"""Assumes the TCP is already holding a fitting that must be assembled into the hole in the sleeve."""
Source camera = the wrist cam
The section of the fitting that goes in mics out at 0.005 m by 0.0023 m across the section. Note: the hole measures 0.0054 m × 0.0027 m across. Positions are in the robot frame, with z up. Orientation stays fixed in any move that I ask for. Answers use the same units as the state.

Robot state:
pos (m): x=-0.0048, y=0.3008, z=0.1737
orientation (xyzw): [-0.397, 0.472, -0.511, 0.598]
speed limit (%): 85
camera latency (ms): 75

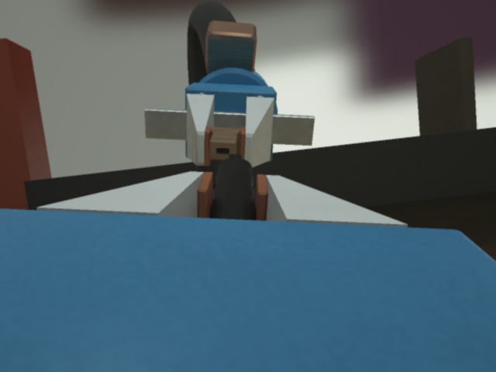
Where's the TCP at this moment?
x=-0.0048, y=0.3008, z=0.1737

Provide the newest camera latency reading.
75 ms
